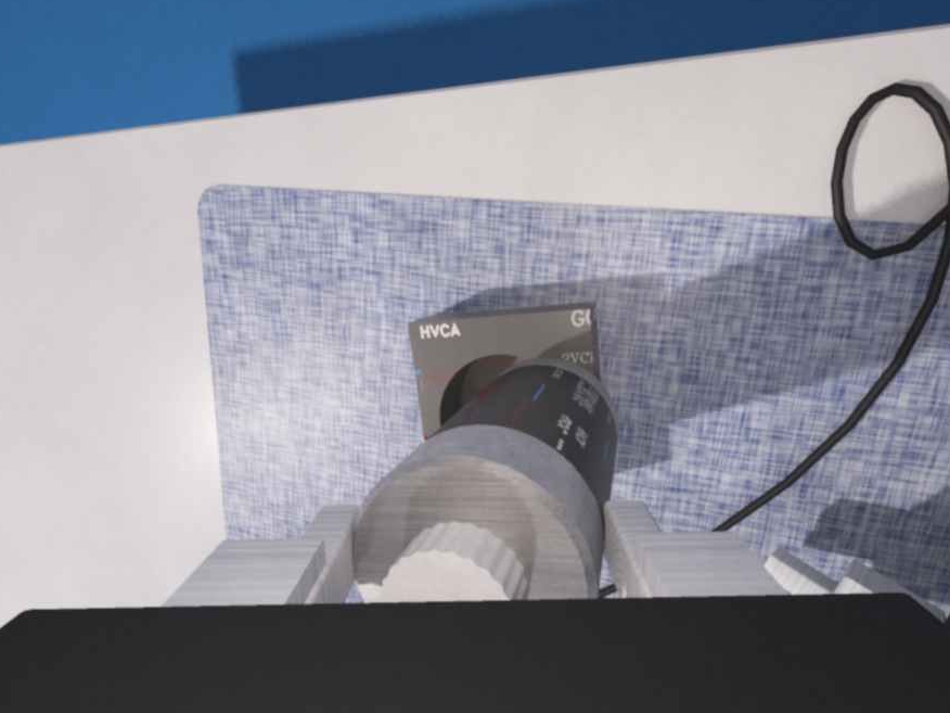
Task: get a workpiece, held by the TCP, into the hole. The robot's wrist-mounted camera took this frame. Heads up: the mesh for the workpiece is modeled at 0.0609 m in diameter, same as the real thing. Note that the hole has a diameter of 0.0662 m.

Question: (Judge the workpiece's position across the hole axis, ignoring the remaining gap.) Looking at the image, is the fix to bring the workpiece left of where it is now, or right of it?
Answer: The fix is to bring it left.

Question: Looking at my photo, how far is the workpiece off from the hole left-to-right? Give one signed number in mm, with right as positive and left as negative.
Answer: +23.6 mm

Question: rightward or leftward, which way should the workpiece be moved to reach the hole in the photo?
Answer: leftward

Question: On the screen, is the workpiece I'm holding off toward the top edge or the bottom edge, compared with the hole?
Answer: top

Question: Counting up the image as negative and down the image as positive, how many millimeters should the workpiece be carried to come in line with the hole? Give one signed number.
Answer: +5.4 mm
